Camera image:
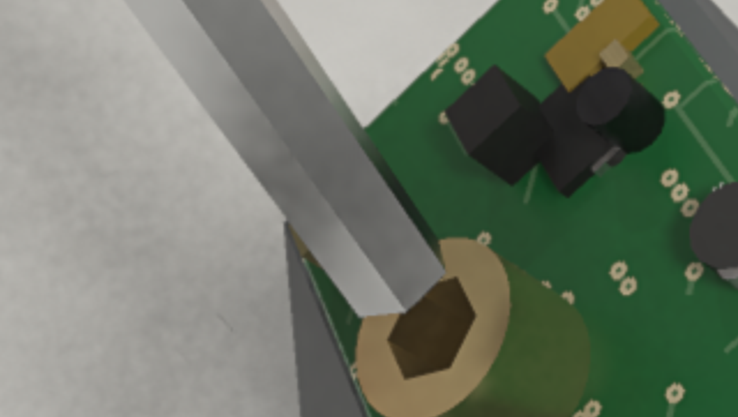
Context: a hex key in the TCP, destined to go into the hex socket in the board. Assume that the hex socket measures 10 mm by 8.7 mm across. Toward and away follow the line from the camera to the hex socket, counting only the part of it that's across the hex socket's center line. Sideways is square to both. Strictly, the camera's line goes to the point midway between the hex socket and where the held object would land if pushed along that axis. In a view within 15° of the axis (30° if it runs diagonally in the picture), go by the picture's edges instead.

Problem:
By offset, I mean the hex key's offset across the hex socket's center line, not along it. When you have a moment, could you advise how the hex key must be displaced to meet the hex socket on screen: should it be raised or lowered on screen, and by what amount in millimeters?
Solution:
Lowered, 2.1 mm
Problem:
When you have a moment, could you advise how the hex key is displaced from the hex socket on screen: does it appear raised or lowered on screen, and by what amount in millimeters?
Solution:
Raised, 2.1 mm
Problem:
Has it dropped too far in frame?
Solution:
No
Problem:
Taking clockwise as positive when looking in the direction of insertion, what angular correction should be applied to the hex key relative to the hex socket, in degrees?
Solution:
-5°
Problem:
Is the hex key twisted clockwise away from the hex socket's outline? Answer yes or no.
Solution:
Yes
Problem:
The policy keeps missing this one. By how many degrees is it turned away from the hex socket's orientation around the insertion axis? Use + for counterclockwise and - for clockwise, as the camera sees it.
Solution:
-5°
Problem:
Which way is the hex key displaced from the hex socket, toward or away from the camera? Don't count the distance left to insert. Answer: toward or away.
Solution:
toward
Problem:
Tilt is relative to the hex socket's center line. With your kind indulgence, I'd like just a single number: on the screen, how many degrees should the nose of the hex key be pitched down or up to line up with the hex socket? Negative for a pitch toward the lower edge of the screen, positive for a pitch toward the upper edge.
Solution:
+20°
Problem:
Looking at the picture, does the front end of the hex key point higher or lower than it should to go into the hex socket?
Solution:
lower
